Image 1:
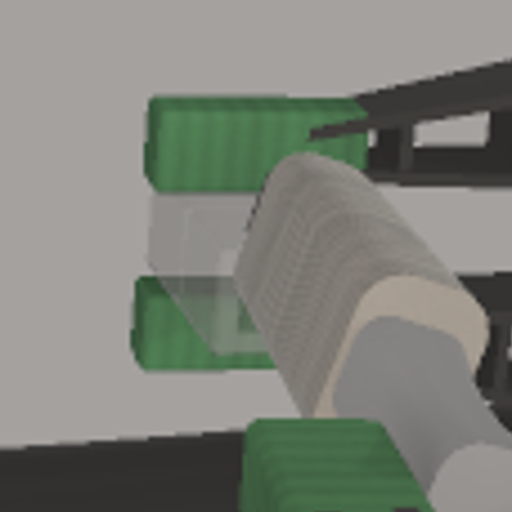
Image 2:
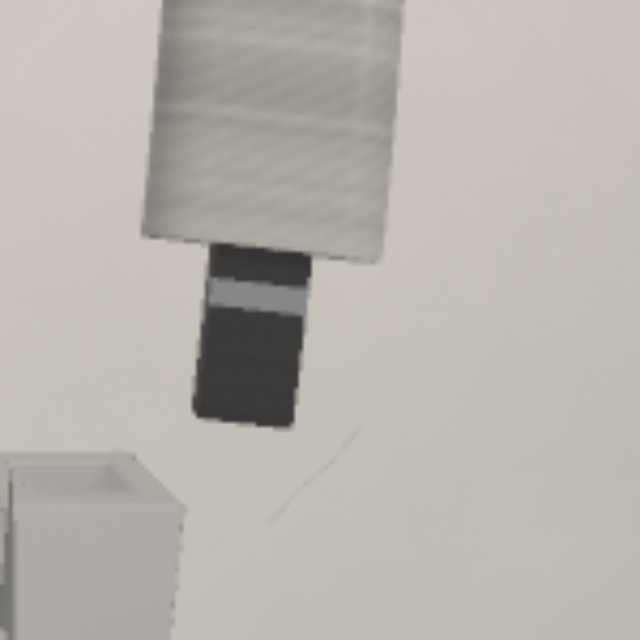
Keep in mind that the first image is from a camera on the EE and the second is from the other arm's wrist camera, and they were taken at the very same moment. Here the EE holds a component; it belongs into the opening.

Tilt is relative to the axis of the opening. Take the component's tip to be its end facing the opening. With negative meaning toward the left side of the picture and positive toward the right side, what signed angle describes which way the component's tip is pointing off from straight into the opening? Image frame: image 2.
-1.9°
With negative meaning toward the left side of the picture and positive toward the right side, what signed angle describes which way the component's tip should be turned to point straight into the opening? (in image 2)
+1.9°
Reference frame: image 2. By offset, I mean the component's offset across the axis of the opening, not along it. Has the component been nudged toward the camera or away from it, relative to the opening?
Away from it
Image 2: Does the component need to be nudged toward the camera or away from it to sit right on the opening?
Toward it
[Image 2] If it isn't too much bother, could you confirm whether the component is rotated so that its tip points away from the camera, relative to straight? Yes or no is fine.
No
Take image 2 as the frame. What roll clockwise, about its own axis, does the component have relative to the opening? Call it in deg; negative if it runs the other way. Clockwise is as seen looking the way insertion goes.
17.2
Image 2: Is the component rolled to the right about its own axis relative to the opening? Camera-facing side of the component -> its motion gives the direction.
No
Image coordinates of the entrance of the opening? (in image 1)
(271, 302)
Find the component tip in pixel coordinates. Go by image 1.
(285, 209)
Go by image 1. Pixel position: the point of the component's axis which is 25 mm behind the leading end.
(332, 278)
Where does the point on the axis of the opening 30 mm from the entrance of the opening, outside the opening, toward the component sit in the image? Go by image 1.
(378, 428)
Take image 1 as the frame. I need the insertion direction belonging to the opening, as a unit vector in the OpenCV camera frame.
[-0.18, -0.31, 0.93]
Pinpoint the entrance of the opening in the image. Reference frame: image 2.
(73, 476)
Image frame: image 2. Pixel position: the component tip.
(240, 420)
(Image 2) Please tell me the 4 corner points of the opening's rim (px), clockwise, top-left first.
(11, 461), (107, 461), (137, 492), (36, 492)
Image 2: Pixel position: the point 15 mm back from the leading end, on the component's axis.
(266, 186)
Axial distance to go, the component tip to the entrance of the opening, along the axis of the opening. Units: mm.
3 mm
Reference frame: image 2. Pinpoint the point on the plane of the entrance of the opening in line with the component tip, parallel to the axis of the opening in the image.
(235, 471)
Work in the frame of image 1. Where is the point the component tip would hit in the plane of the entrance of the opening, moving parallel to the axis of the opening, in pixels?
(274, 197)
